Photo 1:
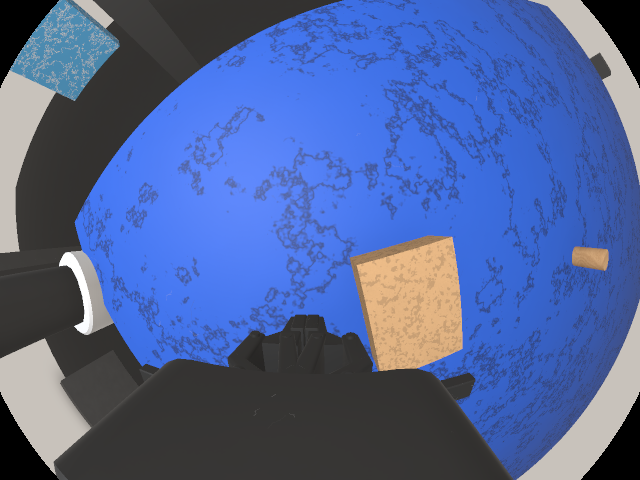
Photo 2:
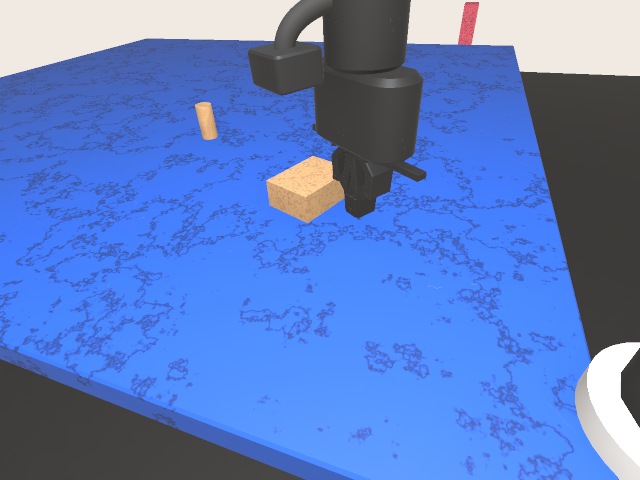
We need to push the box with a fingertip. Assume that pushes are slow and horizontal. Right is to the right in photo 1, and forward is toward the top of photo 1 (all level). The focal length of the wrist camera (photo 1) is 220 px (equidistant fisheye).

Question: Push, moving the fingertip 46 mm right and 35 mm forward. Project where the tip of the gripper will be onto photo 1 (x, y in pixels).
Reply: (387, 274)

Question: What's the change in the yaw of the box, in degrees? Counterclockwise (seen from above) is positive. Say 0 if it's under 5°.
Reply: -33

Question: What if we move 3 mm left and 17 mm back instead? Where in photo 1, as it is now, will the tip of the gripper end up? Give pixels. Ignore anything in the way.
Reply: (303, 355)

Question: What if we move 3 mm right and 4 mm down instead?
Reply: (313, 329)

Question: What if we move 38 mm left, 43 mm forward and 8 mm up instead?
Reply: (237, 261)
